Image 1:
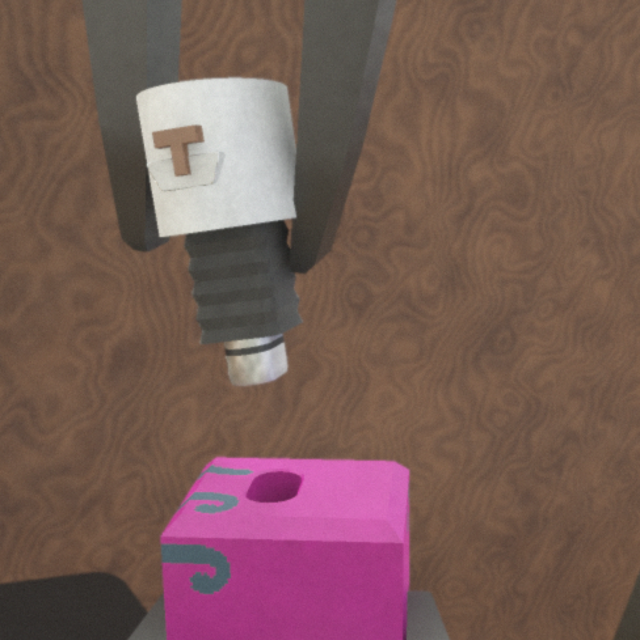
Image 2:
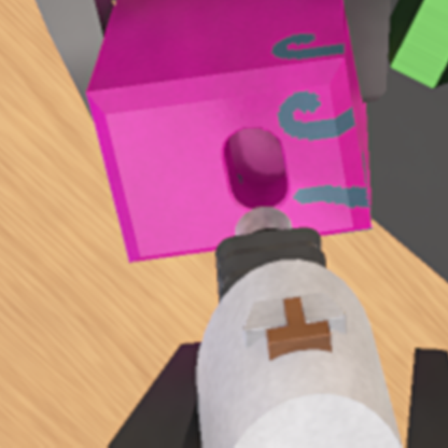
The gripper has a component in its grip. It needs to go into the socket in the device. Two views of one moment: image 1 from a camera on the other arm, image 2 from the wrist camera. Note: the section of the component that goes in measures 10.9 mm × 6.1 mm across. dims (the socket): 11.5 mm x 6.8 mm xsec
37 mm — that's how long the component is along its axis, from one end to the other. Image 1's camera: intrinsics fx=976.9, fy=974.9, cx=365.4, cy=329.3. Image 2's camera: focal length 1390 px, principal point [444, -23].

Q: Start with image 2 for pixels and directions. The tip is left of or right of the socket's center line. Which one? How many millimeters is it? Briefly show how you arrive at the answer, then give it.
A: Tip at [263, 245], socket at [256, 171]
Gap along the axis ≈ 15.0 mm
Pushed straight in, it lands at [269, 170]
Its miss has a component of 12.9 px right
Scale that way ≈ 8.52 px/mm
Offset = 12.9 / 8.52 = 1.5 mm
Final answer: 1.5 mm right
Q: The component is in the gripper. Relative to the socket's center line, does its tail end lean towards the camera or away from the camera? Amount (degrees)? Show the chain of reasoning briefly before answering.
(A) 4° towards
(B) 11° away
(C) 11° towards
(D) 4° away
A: If it were straight, the component would be seen about 35° from end-on
It's seen about 39° from end-on
Its tail end leans 39 - 35 = 4° away from the camera, so its tip points towards the camera
Final answer: D
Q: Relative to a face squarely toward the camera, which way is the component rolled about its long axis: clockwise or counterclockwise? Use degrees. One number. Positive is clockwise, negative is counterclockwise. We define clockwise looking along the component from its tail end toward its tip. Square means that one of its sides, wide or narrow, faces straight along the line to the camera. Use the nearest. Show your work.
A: Across its tip, its midline runs from [236, 248] to [290, 241]
Square to the camera, that would run from [237, 250] to [290, 239]
So it's rolled about 6° clockwise
Final answer: 6
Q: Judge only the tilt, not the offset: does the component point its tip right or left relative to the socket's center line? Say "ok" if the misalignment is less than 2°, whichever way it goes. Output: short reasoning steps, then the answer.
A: Tip at [263, 245]
20 mm back along its center line: [287, 376]
If it were straight, that would be at [255, 367]
The difference has a component of 33.4 px right
At about 10.5 px/mm, that's 33.4 / 10.5 = 3.2 mm
Its tail end leans asin(3.2 / 20) = 9° that way, so its tip points left
Final answer: Left
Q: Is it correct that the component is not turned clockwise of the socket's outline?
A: No
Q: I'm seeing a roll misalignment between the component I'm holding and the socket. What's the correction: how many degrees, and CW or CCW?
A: 7° CCW
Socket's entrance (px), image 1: [274, 484]
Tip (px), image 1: [260, 377]
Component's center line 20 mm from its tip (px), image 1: [236, 226]
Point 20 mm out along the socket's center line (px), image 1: [270, 341]
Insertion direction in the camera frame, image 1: [0.01, 0.97, 0.23]
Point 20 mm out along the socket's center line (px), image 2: [247, 273]
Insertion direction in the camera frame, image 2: [-0.08, -0.41, 0.91]
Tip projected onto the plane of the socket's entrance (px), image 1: [263, 484]
